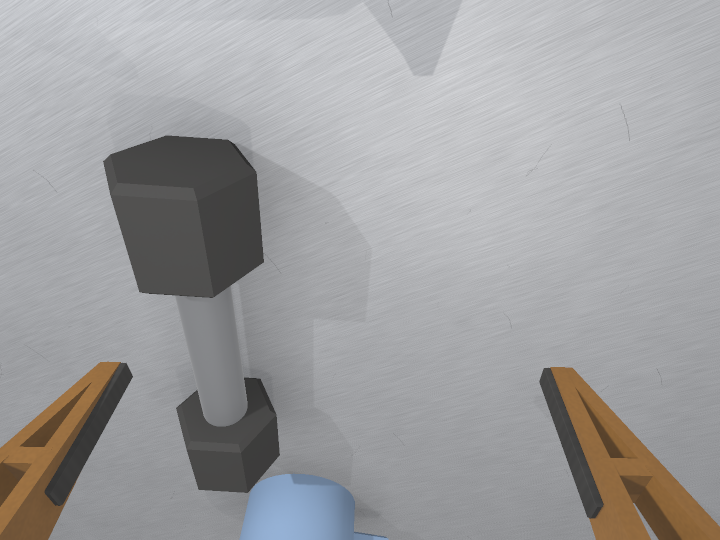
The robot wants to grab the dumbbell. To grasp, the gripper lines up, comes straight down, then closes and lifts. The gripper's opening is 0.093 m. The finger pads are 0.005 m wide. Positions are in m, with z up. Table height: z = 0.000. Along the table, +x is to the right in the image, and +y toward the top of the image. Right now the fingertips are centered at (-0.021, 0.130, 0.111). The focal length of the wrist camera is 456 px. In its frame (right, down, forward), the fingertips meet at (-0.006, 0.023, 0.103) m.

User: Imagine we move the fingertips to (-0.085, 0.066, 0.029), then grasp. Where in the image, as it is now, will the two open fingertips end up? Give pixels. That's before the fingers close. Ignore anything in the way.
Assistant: (113, 321) and (313, 322)

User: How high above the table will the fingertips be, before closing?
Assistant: 0.029 m

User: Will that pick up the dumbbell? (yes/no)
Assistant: no

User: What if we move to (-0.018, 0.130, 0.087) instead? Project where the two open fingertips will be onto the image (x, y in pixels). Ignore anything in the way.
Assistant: (179, 299) and (524, 301)

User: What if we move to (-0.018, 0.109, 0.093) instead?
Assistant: (189, 368) and (512, 372)

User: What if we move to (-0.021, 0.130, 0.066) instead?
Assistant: (192, 255) and (495, 255)
